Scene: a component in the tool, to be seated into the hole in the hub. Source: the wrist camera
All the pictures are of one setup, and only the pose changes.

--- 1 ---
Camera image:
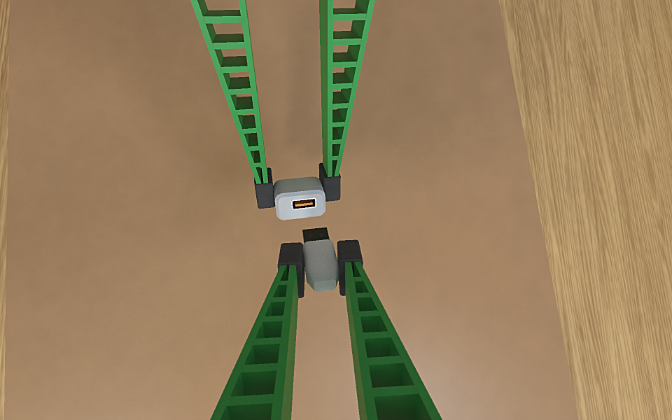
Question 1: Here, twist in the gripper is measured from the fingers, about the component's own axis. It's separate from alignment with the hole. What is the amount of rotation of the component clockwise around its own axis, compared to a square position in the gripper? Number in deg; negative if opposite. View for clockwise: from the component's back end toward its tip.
1
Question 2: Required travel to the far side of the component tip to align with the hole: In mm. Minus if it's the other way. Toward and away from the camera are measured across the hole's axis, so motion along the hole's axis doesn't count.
-0.9
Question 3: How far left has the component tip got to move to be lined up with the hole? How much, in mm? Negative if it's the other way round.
1.9
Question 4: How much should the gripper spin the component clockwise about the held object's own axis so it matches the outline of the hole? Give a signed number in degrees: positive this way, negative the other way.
0
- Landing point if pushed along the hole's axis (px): [307, 204]

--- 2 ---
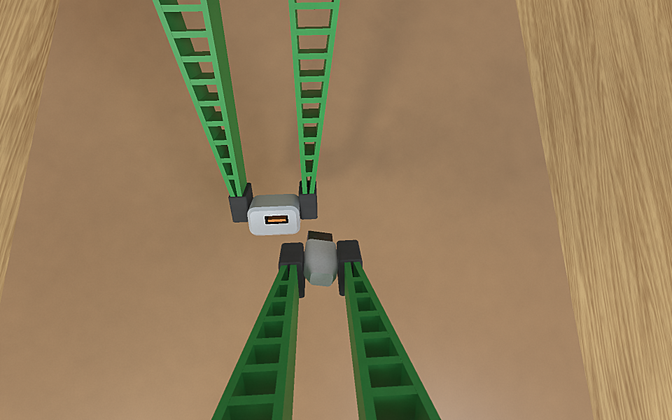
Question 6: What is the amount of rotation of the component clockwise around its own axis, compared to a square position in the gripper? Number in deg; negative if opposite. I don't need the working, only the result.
12
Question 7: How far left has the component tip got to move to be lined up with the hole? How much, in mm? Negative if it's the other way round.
22.8
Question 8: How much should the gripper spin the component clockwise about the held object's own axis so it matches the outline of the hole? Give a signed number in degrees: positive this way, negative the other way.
-12
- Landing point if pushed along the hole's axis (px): [319, 218]

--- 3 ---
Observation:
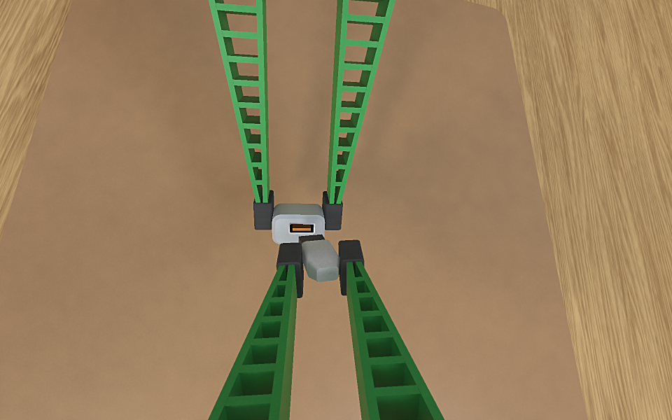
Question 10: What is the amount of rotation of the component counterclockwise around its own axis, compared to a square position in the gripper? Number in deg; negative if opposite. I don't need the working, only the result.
-3
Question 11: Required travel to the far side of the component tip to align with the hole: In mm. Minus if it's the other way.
-0.5
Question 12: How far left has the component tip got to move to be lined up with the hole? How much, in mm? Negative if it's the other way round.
4.0
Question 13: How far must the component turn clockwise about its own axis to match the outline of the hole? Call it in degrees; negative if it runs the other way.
1
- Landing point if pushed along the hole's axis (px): [309, 228]

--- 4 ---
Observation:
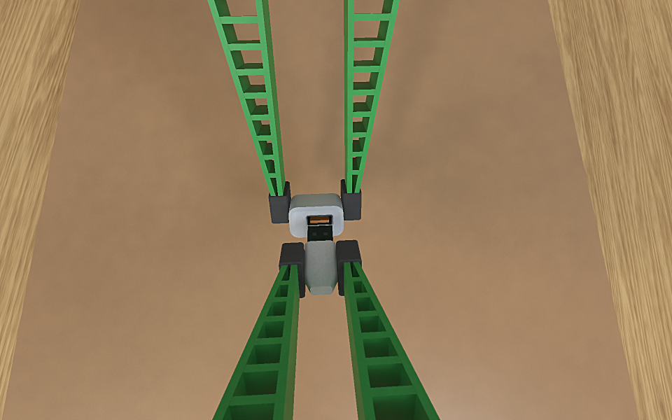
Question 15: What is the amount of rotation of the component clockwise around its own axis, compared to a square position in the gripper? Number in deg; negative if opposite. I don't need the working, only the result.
0
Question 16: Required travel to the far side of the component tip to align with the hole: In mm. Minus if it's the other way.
0.0
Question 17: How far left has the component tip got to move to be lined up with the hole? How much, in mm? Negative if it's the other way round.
0.1
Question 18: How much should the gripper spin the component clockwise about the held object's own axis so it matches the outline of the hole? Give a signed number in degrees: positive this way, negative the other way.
0
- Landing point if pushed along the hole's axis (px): [319, 220]

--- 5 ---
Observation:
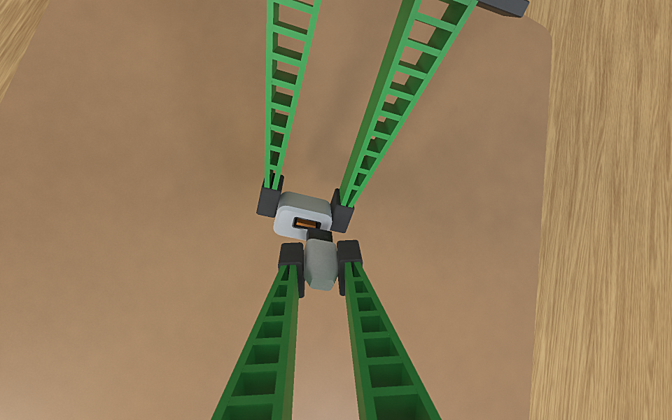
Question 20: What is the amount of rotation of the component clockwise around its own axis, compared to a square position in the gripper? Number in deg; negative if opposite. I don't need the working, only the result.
18
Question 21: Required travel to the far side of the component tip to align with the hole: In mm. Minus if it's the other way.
-2.6
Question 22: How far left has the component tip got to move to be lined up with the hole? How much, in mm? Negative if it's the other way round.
6.2
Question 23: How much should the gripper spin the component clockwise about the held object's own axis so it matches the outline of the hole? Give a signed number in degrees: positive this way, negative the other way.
0
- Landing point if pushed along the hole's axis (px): [319, 229]

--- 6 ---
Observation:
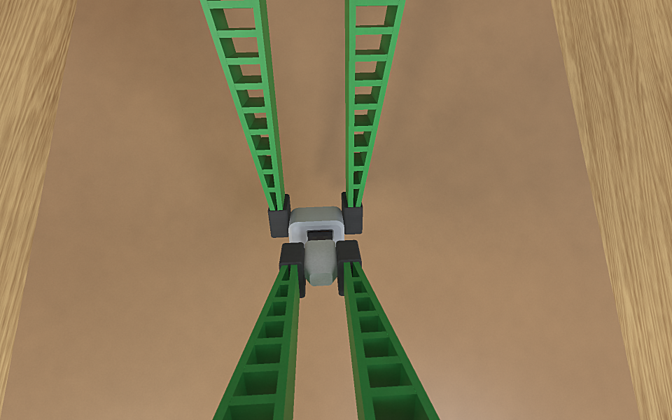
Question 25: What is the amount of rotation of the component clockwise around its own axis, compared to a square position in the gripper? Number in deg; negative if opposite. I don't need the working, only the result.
0
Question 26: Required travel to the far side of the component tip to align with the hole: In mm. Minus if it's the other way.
0.0
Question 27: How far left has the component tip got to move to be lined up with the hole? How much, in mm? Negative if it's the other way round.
0.0
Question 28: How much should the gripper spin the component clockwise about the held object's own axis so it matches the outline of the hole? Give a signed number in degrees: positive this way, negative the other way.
0
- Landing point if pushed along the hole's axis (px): [320, 235]
